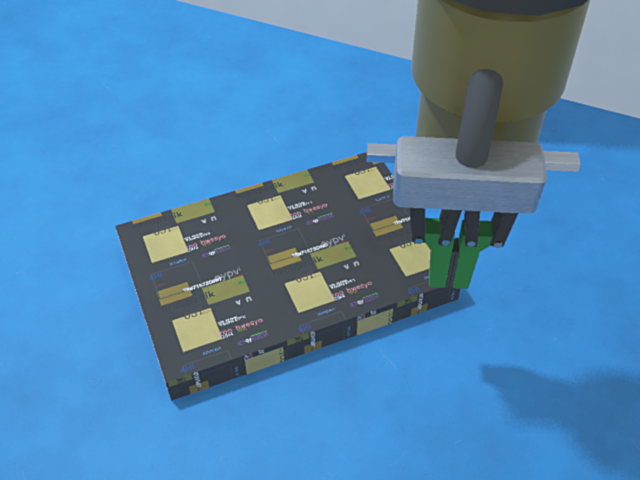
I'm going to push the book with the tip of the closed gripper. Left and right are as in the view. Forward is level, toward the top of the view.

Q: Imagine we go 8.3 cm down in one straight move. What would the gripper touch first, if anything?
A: The table
